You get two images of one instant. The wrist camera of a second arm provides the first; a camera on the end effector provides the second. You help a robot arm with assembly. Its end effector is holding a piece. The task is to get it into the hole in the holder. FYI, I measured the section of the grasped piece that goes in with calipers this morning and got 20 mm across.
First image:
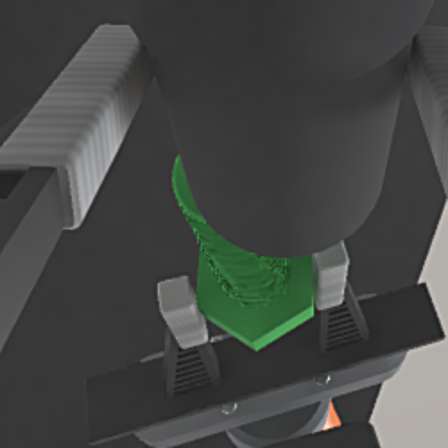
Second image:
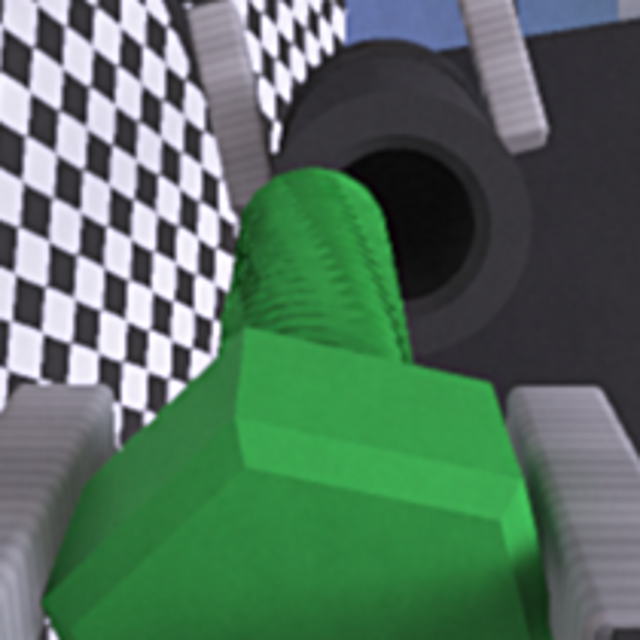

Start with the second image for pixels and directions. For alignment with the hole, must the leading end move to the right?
yes
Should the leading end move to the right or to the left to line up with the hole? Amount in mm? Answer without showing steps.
right, 11.4 mm
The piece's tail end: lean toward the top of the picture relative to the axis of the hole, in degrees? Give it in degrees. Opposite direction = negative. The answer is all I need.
-4
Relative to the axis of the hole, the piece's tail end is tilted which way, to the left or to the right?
right
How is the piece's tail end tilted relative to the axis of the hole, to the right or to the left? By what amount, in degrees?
right, 2 deg
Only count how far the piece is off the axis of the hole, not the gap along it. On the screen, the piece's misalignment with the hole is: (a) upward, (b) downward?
(b) downward
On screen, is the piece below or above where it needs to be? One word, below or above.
below
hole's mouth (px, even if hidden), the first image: (286, 159)
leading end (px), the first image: (224, 171)
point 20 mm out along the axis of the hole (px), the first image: (288, 204)
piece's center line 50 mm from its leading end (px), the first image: (247, 246)
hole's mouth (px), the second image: (397, 230)
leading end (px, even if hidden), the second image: (311, 239)
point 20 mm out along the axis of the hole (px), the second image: (402, 268)
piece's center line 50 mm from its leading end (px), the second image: (314, 403)
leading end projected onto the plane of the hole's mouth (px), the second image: (311, 237)
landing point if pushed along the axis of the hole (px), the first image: (223, 169)
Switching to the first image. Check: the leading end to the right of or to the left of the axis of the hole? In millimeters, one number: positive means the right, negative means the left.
-11.4
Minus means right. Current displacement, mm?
11.4 mm
